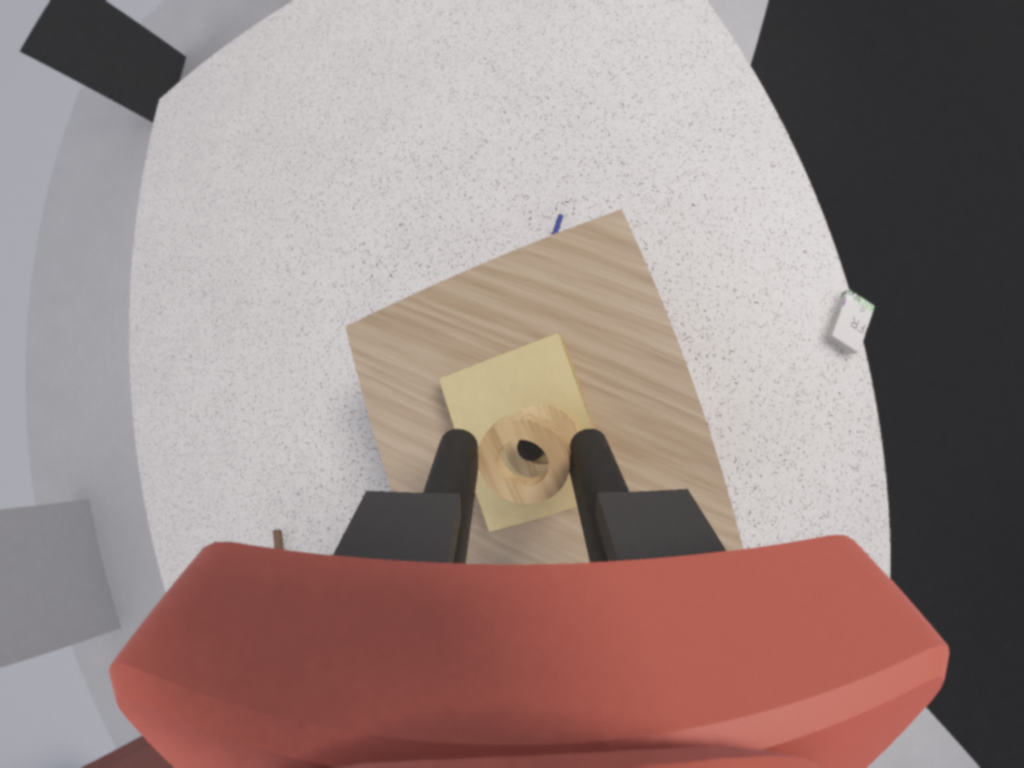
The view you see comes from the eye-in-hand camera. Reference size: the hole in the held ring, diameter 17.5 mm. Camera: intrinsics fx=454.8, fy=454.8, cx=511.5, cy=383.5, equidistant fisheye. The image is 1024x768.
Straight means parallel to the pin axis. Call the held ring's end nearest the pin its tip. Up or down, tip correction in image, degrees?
Down 20°
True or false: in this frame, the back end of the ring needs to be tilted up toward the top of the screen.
True
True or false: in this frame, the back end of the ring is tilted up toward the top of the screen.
False
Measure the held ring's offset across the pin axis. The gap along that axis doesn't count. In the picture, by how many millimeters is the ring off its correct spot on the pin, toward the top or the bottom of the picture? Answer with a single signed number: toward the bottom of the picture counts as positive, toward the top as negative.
+2.0 mm
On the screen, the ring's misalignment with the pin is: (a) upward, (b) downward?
(b) downward
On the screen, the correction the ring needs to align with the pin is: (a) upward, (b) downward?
(a) upward
